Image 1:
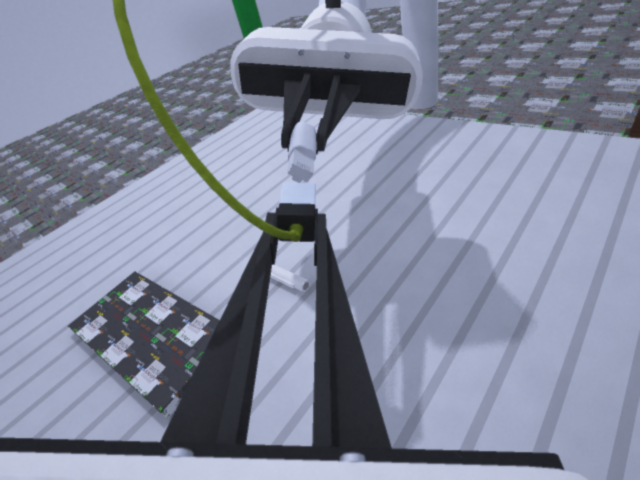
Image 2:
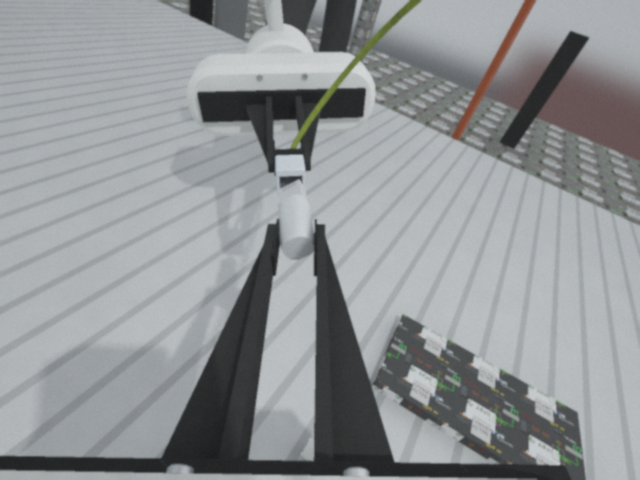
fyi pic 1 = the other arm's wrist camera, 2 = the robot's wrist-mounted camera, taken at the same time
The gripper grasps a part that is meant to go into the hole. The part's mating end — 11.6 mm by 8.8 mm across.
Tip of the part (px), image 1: (300, 173)
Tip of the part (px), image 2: (292, 188)
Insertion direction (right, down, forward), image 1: [-0.02, 0.68, -0.74]
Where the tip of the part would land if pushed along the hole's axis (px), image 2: (291, 175)
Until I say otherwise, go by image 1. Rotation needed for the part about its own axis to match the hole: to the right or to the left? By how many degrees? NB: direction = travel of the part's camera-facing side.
27° left
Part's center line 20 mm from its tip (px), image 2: (294, 212)
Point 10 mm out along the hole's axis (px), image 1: (300, 183)
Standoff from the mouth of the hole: 12.9 mm
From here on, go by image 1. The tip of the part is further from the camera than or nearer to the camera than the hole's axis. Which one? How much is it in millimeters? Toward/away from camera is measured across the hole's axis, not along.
4.0 mm nearer
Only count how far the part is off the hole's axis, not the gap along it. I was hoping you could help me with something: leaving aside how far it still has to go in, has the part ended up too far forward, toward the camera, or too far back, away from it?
forward
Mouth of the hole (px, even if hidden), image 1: (299, 195)
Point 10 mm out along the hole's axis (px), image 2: (291, 192)
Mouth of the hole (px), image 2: (291, 181)
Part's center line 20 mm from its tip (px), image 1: (302, 153)
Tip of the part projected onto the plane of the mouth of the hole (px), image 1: (298, 188)
